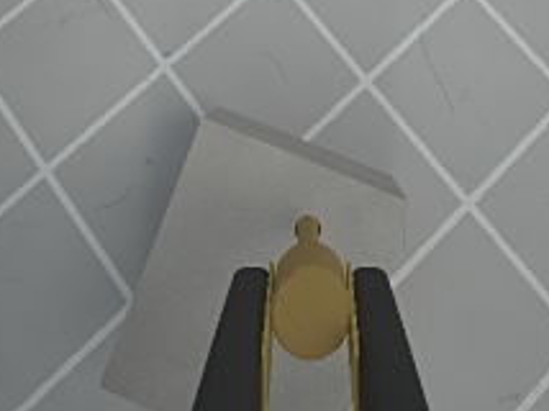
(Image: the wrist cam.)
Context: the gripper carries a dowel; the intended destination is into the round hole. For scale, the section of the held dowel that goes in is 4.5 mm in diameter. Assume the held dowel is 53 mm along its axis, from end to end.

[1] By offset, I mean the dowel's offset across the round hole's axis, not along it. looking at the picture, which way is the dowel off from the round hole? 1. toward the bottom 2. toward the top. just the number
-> 2
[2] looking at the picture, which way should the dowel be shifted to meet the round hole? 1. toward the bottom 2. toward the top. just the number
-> 1
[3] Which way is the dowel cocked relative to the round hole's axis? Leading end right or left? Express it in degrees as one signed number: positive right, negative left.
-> -0.4
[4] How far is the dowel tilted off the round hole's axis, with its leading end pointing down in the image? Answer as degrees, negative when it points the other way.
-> 0.3
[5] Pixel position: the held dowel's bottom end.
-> (307, 226)
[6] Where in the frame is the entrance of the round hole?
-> (307, 230)
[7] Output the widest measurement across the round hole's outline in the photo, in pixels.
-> 29 px
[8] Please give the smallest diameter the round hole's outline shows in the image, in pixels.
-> 26 px
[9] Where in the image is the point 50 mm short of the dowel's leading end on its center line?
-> (310, 306)
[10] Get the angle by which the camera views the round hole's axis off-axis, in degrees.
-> 12.7 degrees
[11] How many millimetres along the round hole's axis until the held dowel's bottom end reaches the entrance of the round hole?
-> Hard to tell when looking along the axis: roughly 0 to 16 mm. A look from the side would settle it.
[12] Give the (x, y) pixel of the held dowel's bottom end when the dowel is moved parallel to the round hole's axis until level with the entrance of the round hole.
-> (307, 218)
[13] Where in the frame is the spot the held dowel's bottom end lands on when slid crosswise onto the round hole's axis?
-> (308, 238)
